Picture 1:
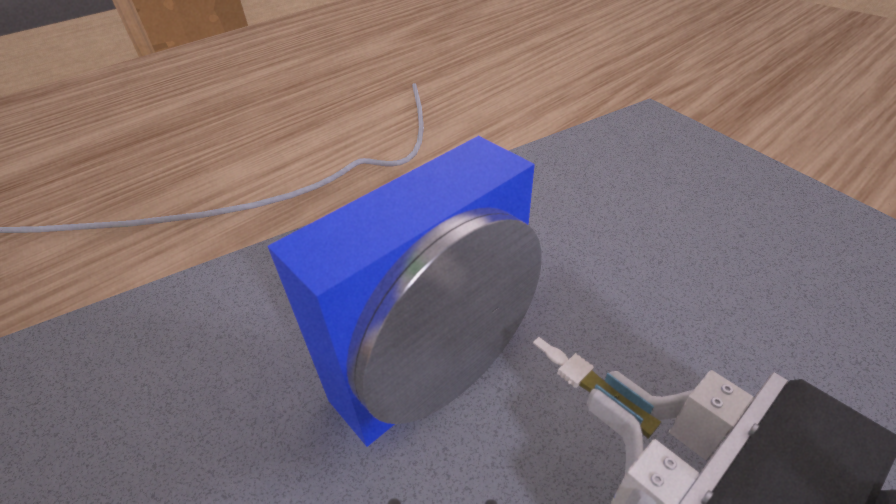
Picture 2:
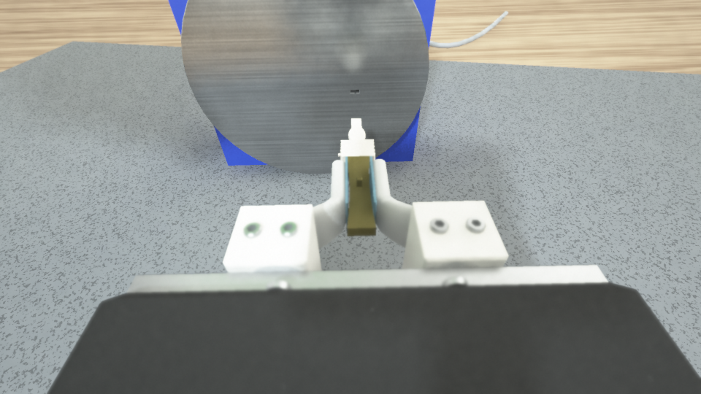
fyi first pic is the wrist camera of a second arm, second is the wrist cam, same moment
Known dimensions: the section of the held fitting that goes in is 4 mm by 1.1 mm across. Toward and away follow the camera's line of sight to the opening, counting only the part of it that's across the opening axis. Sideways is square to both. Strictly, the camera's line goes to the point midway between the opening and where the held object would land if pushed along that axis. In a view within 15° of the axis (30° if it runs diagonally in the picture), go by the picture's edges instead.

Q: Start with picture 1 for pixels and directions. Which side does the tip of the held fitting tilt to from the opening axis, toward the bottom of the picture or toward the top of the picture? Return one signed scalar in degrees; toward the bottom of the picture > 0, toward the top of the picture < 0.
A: 0.0

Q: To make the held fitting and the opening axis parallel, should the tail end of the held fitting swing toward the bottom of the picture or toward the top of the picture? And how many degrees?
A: 0.0°

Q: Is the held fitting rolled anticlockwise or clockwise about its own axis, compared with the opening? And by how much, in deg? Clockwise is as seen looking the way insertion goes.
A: Unclear from this view: probably between 17.0° clockwise and 12.0° anticlockwise. I'd look again from closer, or from another side.

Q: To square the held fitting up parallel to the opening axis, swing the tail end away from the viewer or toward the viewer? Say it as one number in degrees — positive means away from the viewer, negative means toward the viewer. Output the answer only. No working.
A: 0.0

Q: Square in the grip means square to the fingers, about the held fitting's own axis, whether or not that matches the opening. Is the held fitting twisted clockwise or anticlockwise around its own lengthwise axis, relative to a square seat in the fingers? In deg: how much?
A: Can't tell exactly from this view: somewhere between 14.0° clockwise and 15.0° anticlockwise. I'd look again from closer, or from another side.
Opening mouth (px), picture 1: (495, 309)
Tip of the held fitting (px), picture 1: (535, 340)
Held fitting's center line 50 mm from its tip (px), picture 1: (632, 413)
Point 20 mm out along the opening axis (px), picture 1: (526, 333)
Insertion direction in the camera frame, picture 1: [-0.68, -0.50, 0.54]
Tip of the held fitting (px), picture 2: (356, 119)
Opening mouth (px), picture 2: (354, 91)
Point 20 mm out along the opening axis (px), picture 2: (355, 113)
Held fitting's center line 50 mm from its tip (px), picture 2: (360, 206)
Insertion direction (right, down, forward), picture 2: [-0.01, -0.70, 0.72]
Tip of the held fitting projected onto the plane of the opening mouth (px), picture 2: (354, 91)
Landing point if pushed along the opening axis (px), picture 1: (495, 309)
